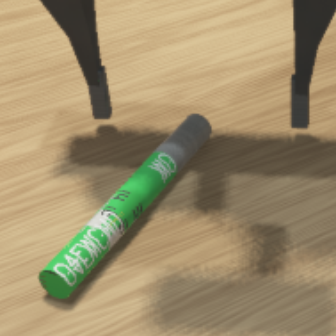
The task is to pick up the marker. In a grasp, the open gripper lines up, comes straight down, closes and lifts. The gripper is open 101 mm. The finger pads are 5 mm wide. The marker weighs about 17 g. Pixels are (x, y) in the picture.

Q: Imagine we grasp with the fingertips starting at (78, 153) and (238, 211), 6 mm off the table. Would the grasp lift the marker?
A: Yes.
